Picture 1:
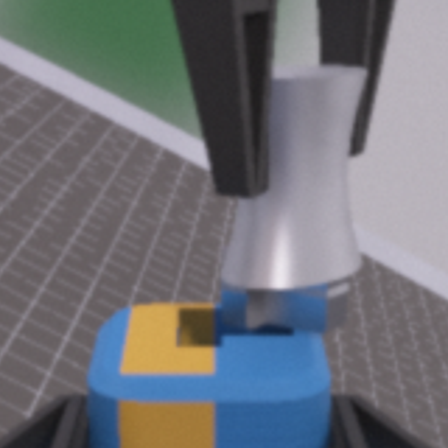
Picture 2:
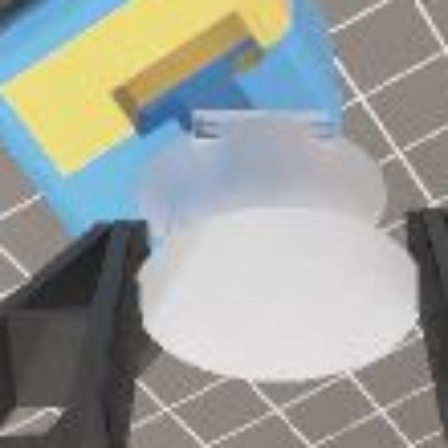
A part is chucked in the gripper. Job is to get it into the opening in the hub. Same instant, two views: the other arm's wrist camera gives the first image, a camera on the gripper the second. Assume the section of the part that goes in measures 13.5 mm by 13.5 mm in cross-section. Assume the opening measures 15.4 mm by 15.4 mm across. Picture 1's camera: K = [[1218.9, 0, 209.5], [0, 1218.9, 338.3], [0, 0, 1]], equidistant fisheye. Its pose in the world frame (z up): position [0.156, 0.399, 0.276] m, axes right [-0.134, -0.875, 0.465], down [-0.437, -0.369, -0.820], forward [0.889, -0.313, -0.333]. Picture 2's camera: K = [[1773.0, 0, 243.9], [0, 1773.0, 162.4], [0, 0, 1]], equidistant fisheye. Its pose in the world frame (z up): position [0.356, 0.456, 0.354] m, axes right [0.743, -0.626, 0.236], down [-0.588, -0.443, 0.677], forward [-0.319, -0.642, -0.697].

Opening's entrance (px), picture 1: (235, 326)
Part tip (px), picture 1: (292, 321)
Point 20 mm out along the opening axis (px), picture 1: (236, 179)
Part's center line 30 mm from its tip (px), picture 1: (295, 95)
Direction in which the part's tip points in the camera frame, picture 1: [0.00, 0.96, 0.29]
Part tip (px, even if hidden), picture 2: (257, 172)
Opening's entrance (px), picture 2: (214, 112)
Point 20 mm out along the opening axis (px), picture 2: (210, 181)
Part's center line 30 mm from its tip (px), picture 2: (277, 281)
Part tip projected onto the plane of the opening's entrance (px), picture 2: (257, 170)
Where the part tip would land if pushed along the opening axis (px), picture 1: (292, 326)
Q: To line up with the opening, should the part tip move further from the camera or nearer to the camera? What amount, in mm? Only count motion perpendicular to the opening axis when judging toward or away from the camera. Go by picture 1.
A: Nearer, 0.5 mm
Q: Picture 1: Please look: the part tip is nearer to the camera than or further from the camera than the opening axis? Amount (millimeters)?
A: Further, 0.5 mm
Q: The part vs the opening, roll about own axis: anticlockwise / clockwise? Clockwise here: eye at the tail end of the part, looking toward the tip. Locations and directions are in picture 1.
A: Clockwise
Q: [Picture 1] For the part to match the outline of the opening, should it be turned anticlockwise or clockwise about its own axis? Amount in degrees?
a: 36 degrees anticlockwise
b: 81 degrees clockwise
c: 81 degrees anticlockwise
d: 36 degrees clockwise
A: a
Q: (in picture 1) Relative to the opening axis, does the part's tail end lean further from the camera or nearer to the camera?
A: Further
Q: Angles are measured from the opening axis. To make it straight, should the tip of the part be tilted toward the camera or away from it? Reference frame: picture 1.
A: The tip should be tilted 4° away from the camera.
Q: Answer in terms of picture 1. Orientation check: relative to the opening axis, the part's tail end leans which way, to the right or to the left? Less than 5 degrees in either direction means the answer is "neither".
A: neither
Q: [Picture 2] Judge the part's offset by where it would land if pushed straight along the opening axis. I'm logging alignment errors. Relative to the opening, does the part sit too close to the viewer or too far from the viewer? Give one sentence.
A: It sits too far from the viewer.
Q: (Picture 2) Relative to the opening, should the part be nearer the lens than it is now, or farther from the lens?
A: Nearer
